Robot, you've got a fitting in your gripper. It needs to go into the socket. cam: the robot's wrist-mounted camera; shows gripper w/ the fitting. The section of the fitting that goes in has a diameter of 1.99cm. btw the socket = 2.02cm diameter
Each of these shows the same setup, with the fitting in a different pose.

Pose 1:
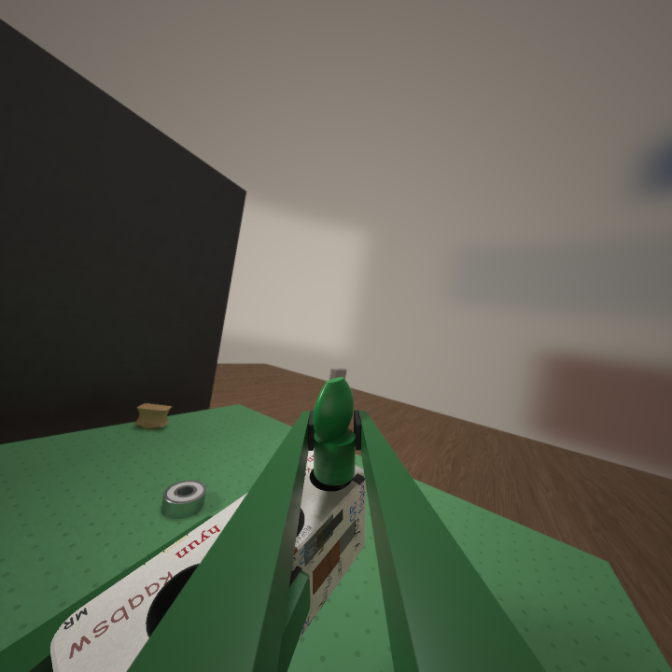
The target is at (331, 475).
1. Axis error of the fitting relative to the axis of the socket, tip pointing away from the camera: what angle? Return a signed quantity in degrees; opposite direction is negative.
-4
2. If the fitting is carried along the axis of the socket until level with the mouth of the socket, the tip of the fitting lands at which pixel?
(334, 477)
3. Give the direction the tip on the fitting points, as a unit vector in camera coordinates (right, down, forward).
[-0.01, 0.99, 0.10]

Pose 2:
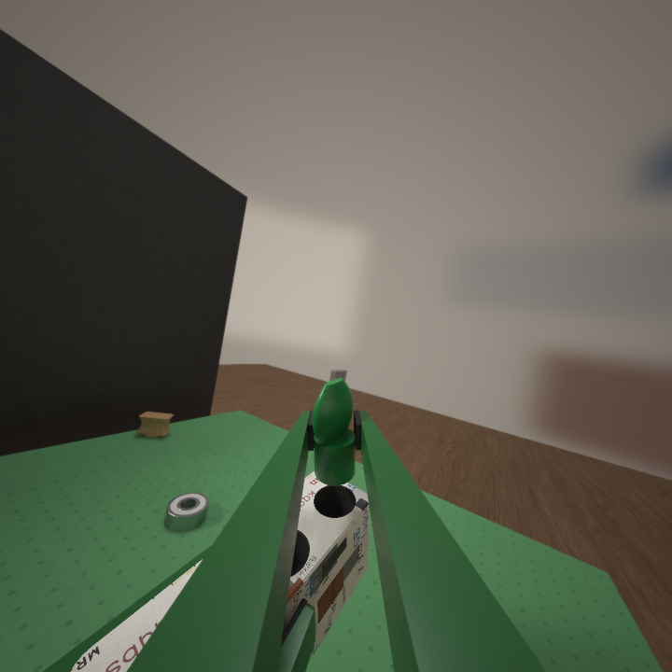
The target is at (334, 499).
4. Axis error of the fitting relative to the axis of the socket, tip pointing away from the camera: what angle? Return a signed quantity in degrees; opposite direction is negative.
-2
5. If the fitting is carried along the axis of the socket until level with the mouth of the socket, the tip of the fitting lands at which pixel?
(334, 499)
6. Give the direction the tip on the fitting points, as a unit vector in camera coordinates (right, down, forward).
[0.01, 0.99, 0.15]

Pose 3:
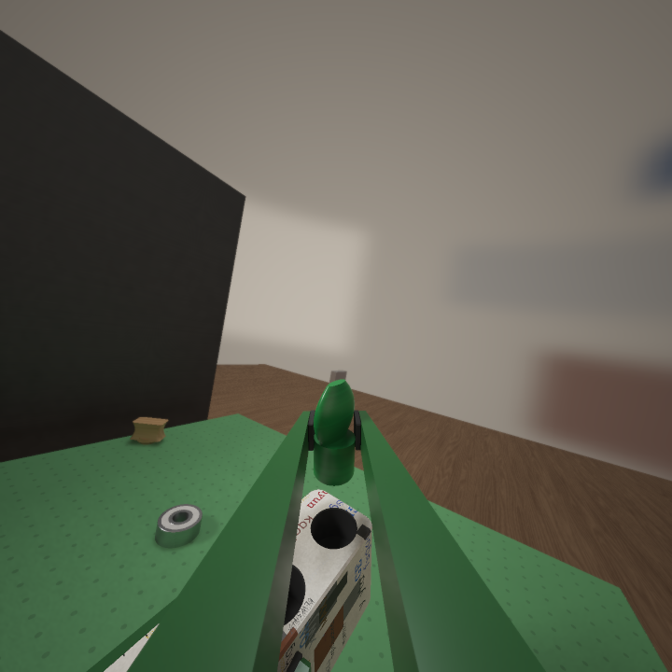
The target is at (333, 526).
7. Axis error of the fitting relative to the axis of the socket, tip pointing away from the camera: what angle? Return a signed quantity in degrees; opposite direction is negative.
0
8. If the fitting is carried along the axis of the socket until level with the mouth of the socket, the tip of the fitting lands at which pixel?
(333, 502)
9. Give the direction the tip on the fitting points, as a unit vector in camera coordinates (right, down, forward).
[-0.03, 0.98, 0.18]

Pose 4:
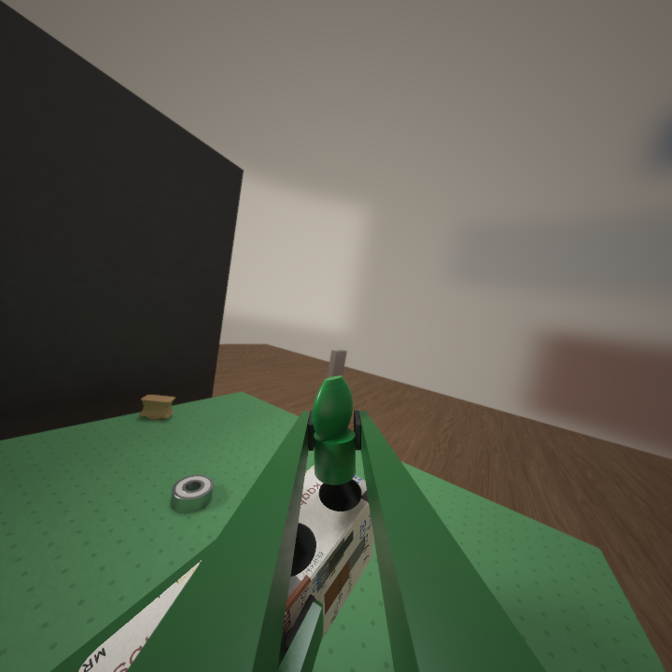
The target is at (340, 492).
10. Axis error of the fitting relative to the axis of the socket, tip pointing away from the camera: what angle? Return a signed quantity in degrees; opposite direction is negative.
-12
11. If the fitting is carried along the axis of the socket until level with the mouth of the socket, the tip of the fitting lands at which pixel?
(335, 492)
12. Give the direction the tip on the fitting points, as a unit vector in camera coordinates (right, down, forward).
[0.01, 1.00, 0.05]

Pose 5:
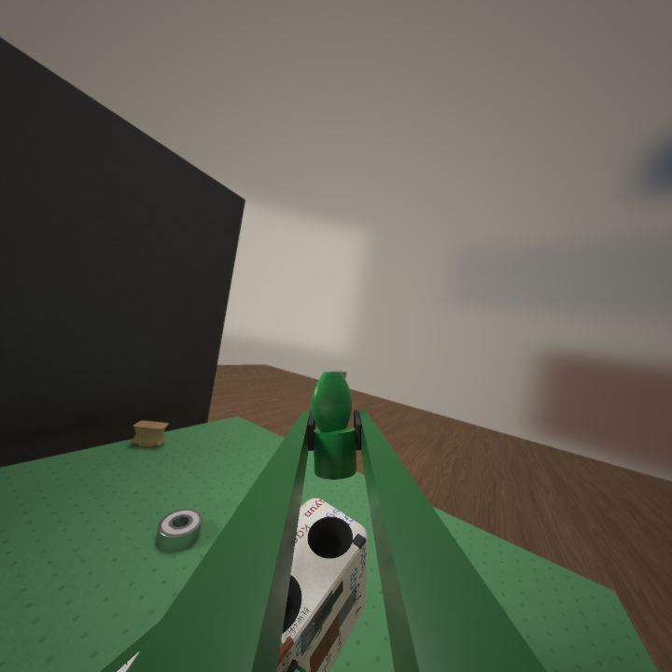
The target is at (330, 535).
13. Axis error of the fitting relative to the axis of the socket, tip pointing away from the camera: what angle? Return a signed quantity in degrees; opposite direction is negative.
-20
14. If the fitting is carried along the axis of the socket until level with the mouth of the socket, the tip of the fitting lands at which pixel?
(335, 526)
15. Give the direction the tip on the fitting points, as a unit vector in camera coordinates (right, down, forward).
[0.04, 0.98, -0.18]

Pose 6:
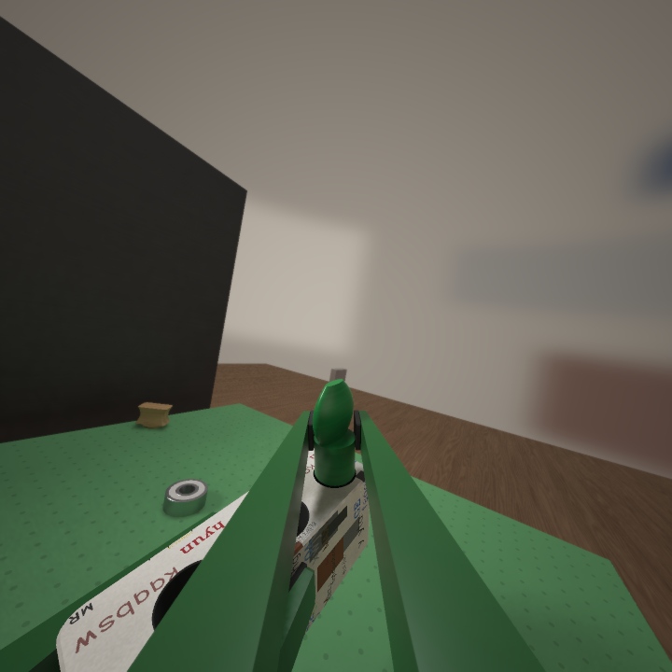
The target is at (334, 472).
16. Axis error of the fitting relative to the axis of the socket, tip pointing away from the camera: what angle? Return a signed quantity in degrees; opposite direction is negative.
0
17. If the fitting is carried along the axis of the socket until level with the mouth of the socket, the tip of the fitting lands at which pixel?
(334, 472)
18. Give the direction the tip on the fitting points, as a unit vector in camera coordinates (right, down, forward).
[0.00, 0.98, 0.17]

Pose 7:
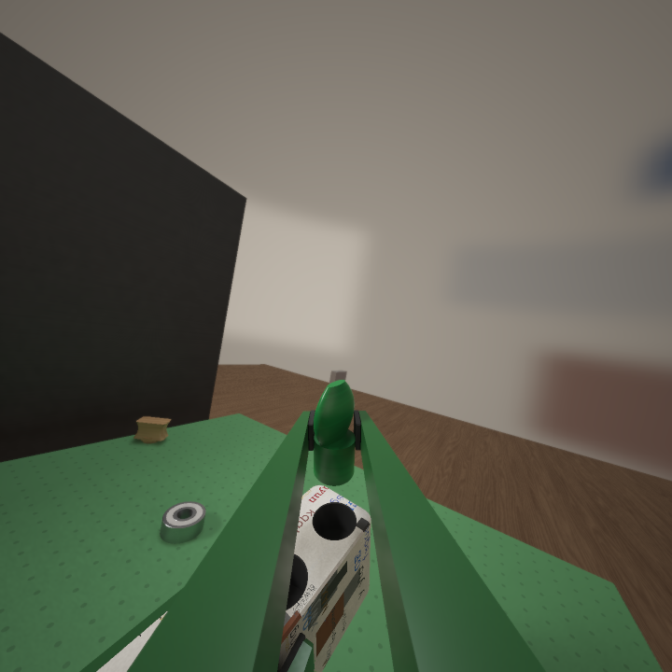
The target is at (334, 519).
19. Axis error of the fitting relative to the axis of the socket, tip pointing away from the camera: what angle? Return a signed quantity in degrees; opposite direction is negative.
1
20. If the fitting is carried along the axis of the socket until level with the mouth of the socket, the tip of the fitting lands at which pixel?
(333, 506)
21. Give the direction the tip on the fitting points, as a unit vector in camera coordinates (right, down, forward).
[-0.03, 0.98, 0.19]

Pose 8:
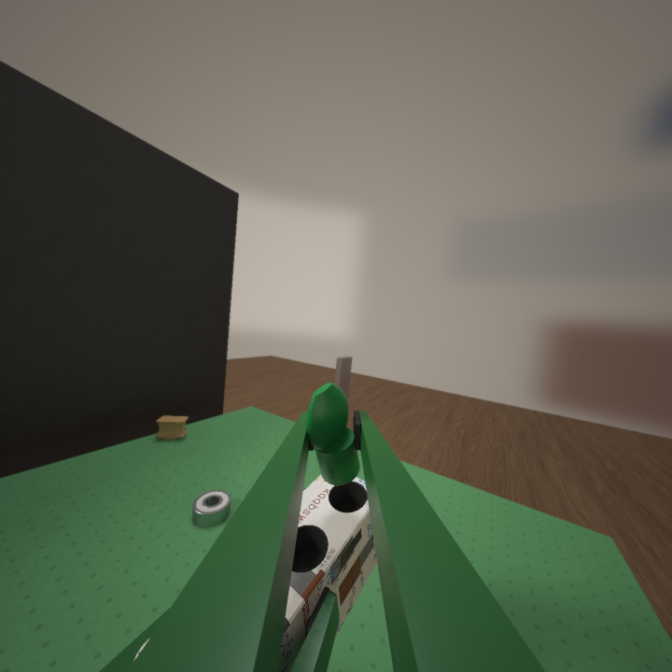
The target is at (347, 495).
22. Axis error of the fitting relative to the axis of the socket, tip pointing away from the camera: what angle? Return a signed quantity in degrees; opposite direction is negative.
4
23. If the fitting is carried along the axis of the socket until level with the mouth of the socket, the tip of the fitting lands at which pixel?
(343, 505)
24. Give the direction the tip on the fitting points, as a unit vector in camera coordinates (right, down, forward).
[0.18, 0.94, 0.29]
